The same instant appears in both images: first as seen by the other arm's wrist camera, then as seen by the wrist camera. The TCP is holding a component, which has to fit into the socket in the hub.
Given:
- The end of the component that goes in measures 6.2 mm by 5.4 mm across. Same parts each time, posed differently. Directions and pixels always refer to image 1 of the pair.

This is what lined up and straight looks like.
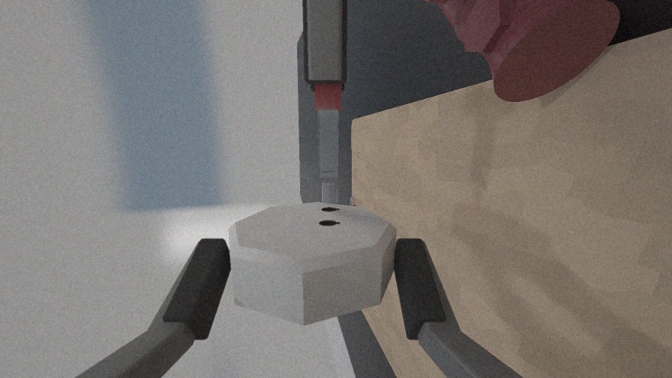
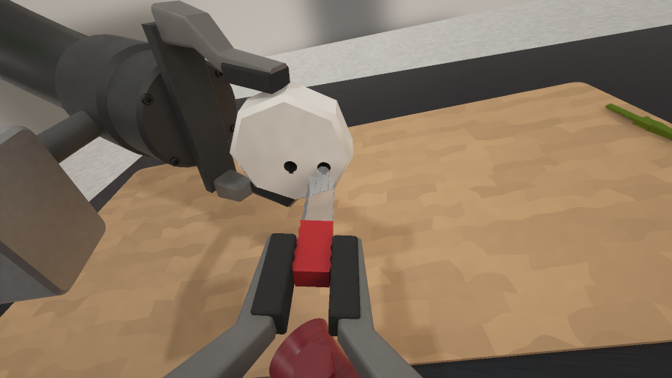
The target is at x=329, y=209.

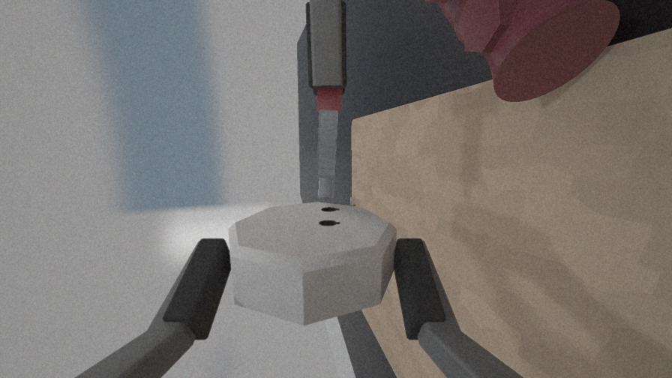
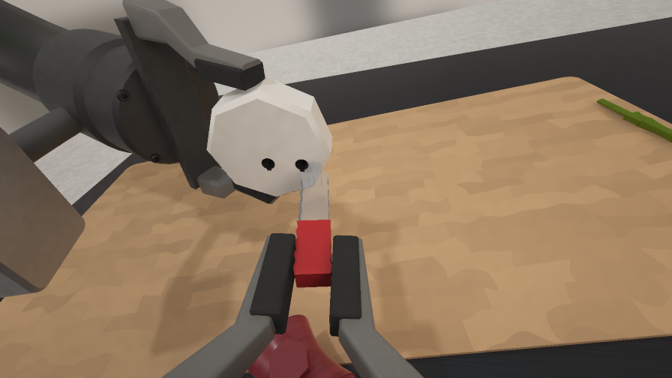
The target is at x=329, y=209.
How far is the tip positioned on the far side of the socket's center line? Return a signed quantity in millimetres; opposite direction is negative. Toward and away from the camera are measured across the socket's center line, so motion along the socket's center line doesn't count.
6.4
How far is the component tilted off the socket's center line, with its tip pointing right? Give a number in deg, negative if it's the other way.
-3.2
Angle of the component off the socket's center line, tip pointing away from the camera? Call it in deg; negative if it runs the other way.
-4.1
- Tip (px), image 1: x=324, y=198
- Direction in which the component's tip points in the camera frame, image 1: [-0.05, 0.99, 0.14]

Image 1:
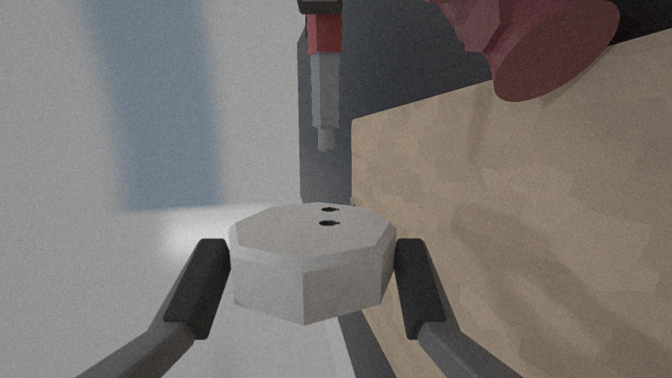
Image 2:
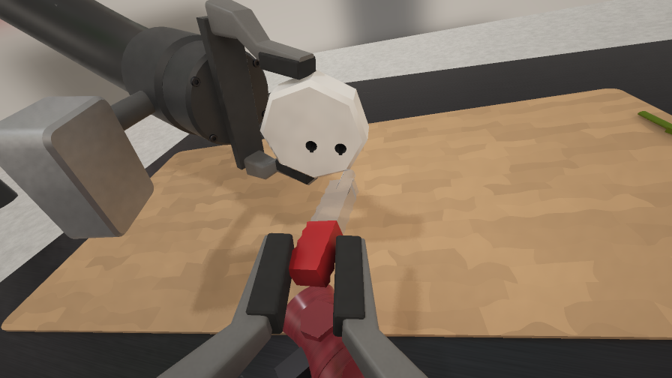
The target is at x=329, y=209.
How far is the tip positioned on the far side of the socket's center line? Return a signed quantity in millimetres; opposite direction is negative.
6.8
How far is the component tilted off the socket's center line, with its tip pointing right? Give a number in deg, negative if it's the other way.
0.3
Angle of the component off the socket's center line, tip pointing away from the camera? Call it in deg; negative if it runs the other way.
8.0
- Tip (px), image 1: x=325, y=150
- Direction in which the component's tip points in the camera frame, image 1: [0.00, 0.94, 0.34]

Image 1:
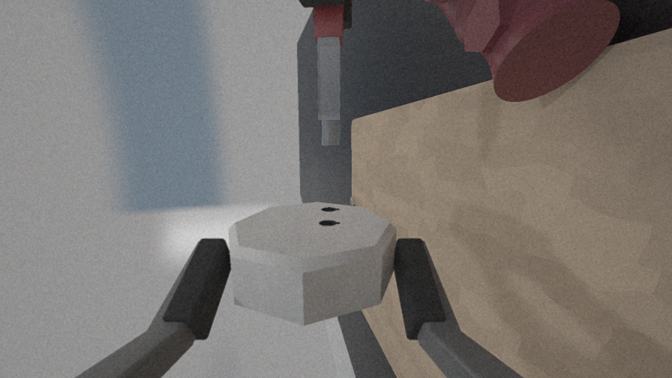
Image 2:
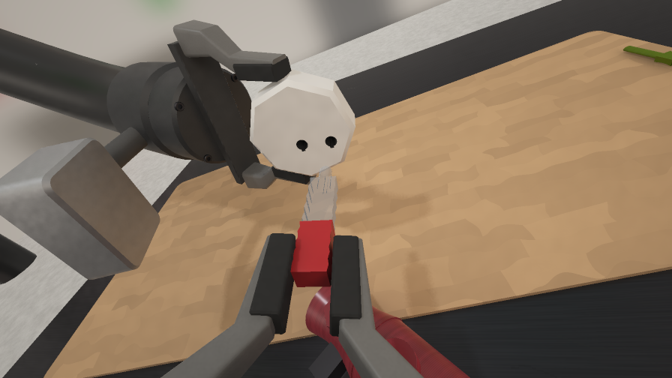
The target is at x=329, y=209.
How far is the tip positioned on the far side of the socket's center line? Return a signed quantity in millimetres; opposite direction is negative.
-1.2
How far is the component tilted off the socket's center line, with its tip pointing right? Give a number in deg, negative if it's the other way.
0.0
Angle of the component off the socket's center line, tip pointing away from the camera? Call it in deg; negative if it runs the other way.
1.4
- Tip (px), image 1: x=329, y=145
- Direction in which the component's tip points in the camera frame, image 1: [0.00, 0.97, 0.23]

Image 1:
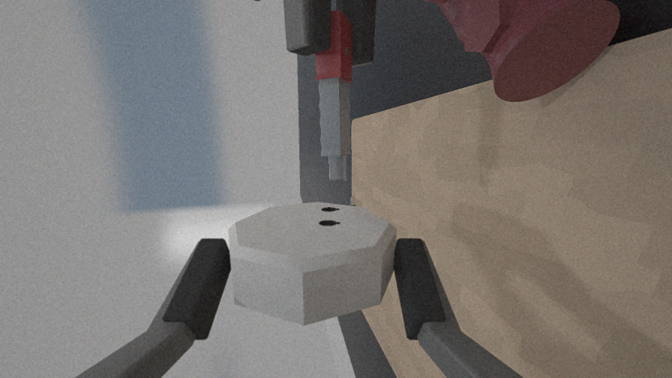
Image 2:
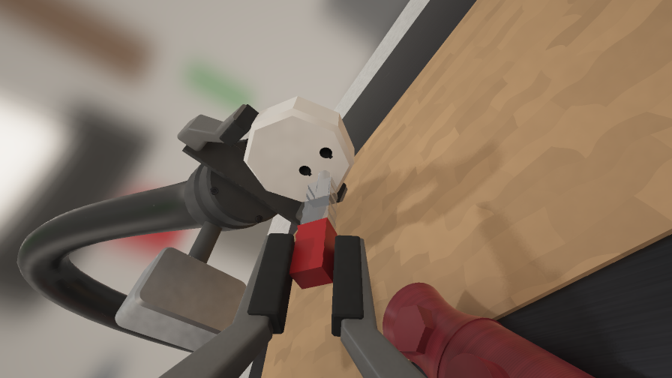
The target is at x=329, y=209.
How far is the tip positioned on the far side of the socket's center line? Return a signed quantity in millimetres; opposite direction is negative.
-2.7
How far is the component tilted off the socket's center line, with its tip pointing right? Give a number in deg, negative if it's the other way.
1.3
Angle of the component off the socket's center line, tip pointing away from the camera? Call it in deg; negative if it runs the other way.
-1.7
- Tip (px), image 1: x=337, y=179
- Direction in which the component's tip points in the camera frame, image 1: [0.02, 0.98, 0.18]

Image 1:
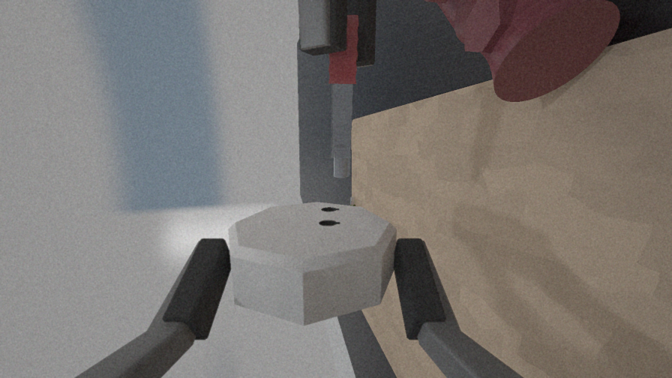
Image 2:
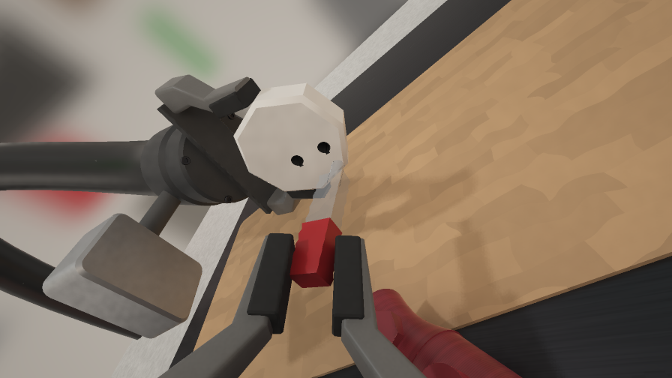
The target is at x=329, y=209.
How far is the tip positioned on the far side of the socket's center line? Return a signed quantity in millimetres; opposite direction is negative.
5.5
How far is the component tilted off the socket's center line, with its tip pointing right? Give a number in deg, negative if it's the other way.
-0.8
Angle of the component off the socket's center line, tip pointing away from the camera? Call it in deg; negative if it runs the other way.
9.9
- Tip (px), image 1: x=340, y=175
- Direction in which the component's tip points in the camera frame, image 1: [-0.01, 0.93, 0.38]
